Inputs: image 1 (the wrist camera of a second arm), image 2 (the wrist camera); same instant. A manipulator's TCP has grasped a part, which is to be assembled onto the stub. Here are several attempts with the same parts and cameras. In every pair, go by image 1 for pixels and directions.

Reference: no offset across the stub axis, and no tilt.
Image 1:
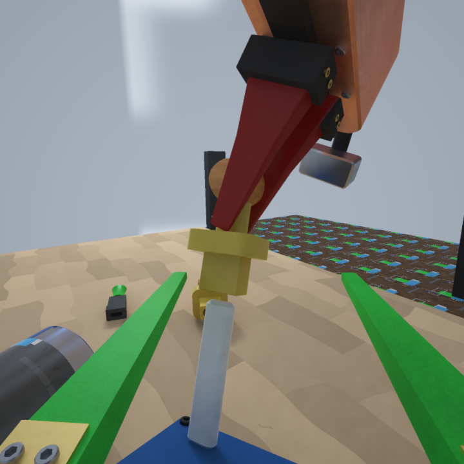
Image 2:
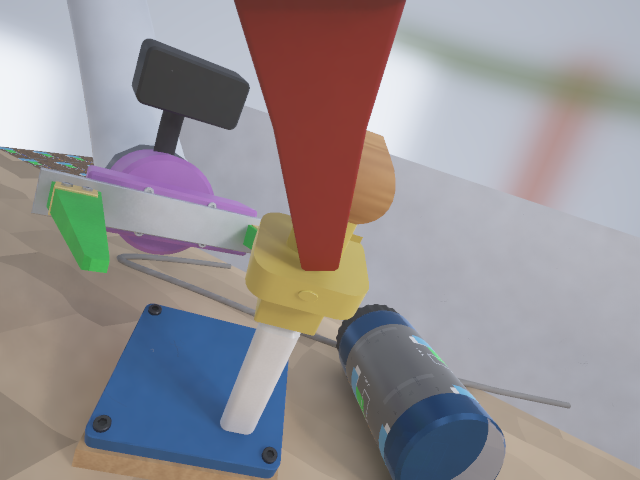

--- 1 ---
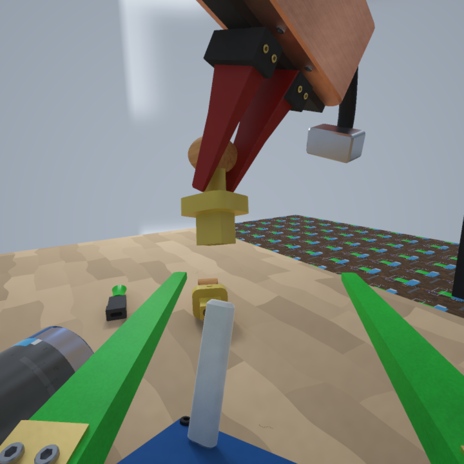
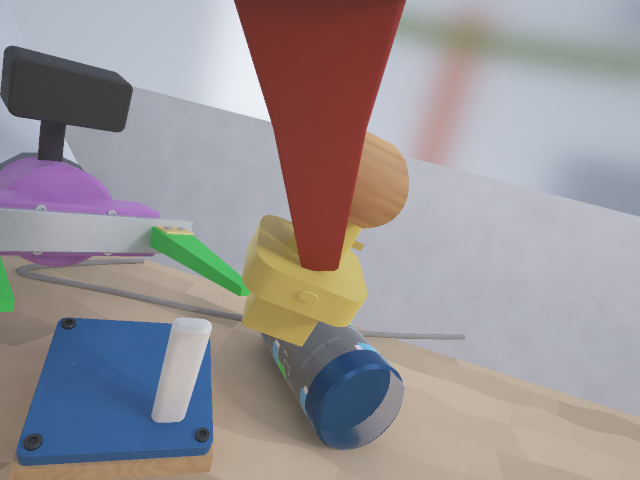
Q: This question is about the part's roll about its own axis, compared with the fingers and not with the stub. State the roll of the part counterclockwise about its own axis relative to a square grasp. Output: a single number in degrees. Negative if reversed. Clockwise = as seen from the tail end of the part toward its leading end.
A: -0.4
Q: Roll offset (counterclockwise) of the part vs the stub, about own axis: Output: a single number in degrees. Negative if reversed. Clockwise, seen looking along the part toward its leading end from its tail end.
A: -13.8
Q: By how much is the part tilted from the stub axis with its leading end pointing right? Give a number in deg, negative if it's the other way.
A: 10.1
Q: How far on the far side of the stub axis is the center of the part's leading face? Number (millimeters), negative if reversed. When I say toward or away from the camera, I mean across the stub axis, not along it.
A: 32
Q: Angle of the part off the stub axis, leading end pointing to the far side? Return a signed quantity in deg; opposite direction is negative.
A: 0.0

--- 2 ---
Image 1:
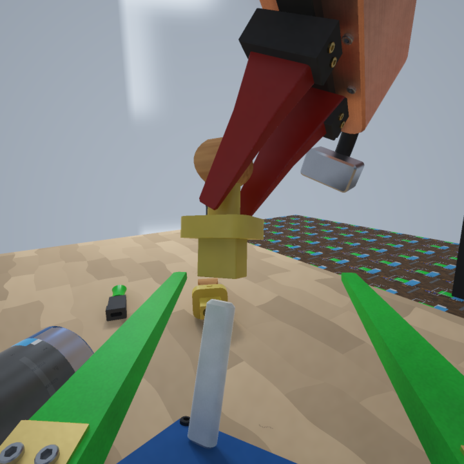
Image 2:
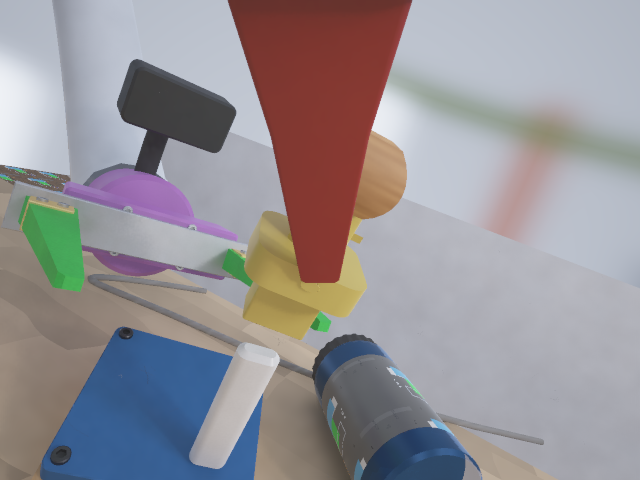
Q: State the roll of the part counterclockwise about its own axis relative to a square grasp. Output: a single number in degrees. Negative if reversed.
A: -0.7
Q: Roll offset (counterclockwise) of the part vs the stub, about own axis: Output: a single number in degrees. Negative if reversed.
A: 0.0
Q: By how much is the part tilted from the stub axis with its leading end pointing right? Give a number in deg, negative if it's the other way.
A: 6.8
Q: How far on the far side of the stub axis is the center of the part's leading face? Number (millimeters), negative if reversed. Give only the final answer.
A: -3
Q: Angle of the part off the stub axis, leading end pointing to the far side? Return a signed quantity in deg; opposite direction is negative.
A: 3.0

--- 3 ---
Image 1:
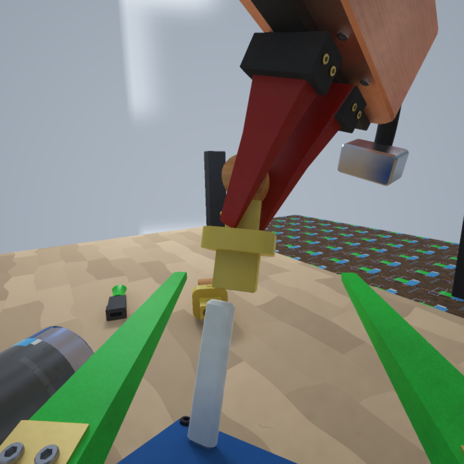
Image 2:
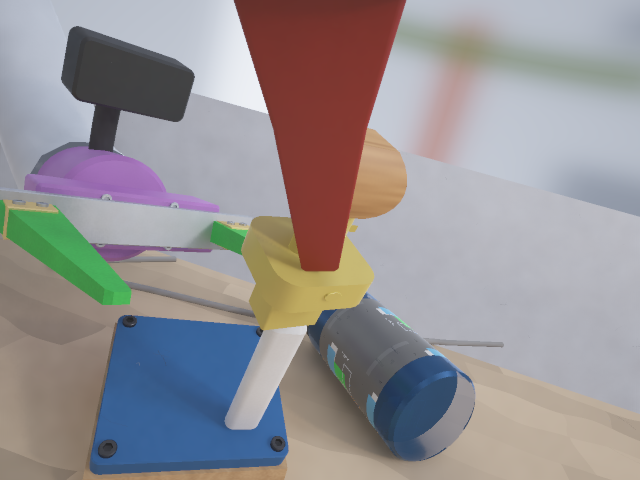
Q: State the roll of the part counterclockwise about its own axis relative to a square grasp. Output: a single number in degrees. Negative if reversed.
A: 27.7
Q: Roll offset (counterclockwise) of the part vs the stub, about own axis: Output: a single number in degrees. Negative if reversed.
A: 14.5
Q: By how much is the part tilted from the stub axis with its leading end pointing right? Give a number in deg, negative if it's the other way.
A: 1.4
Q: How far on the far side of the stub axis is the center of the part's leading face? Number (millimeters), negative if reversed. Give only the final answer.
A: 0
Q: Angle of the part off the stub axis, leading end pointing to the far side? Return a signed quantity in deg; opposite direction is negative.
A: -0.4

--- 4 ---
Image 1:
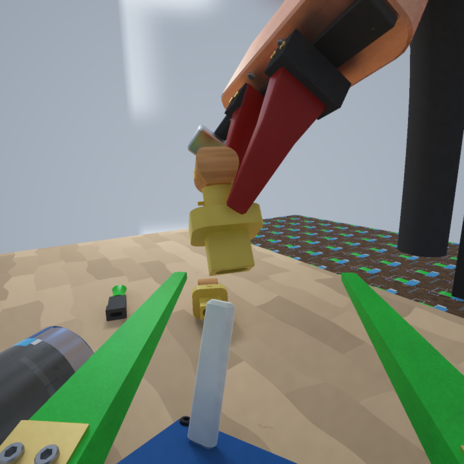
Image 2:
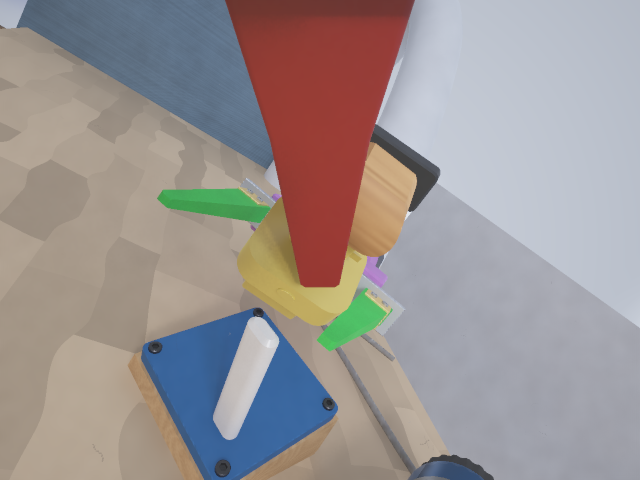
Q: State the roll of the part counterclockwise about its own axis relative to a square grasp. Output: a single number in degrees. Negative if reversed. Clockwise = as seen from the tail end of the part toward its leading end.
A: -12.9
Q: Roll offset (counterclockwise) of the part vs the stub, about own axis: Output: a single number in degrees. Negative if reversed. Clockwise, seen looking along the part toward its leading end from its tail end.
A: 34.7
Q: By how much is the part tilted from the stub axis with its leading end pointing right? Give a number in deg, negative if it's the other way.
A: 16.8
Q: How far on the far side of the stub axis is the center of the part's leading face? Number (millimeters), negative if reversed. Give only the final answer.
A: -3
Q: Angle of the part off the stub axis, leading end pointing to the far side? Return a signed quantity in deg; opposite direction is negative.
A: -12.6

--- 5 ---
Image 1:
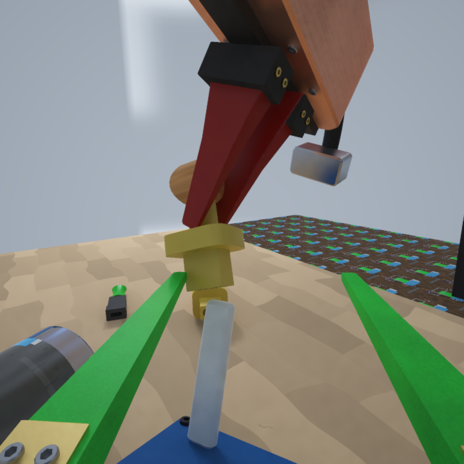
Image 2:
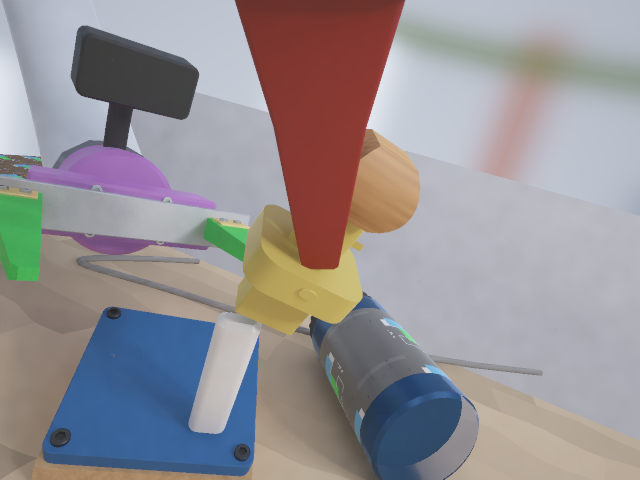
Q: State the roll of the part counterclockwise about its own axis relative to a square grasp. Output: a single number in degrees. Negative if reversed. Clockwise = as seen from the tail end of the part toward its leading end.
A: 2.9
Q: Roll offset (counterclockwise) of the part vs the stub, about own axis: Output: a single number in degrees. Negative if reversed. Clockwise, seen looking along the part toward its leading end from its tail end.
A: -1.9
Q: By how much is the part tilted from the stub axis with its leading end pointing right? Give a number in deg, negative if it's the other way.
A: 15.2
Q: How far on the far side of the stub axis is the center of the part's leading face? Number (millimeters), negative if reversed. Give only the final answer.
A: 3
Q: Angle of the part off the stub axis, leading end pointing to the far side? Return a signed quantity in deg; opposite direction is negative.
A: -6.4
